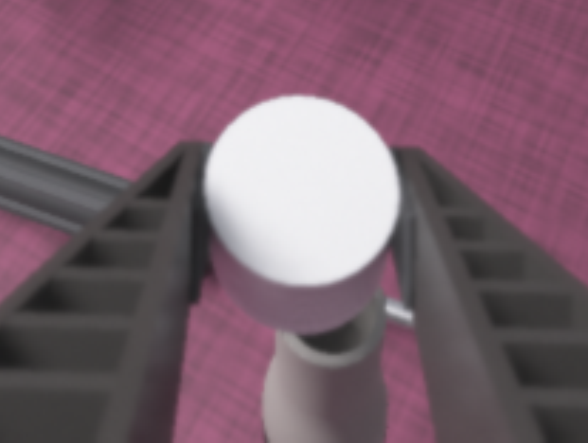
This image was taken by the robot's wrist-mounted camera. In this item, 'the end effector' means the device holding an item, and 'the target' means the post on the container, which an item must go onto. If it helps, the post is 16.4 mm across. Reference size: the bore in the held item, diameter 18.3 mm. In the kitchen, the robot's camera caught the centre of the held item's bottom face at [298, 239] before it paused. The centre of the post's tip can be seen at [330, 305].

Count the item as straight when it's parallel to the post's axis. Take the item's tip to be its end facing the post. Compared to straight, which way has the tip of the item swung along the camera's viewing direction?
Away from the camera
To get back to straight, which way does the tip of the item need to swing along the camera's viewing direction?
Toward the camera
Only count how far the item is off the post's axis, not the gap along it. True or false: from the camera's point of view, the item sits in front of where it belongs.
True
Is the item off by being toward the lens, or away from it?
Toward the lens, 3.0 mm.
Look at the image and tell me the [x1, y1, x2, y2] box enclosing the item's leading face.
[210, 154, 387, 334]
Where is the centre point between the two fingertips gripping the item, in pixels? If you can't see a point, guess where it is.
[299, 185]
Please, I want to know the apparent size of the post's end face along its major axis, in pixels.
118 px
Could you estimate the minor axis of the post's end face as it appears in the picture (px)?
110 px
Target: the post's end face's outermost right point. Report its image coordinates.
[387, 310]
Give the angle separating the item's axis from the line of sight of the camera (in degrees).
23 degrees
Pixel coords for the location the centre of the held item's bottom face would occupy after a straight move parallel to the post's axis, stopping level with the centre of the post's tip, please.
[297, 324]
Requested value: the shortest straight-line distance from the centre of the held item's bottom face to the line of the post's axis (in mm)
5.6 mm
